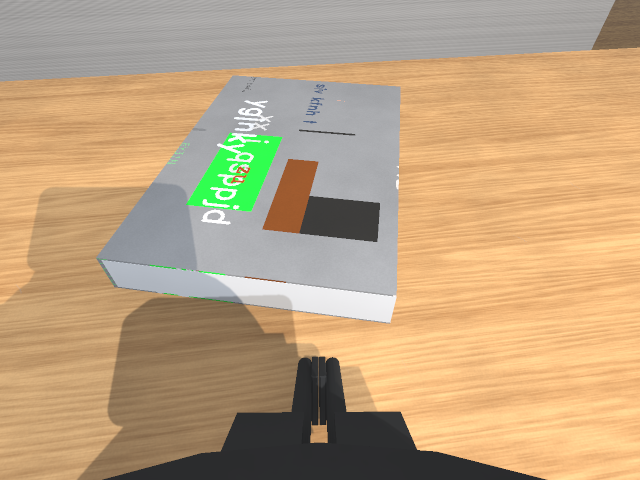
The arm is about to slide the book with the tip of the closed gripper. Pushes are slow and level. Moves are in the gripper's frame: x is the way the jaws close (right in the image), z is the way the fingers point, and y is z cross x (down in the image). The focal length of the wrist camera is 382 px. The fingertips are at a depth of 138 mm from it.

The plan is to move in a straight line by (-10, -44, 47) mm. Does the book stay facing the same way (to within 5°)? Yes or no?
Yes

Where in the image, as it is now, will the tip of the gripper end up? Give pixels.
(296, 248)

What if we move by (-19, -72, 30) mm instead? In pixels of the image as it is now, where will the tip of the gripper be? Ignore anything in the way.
(273, 186)
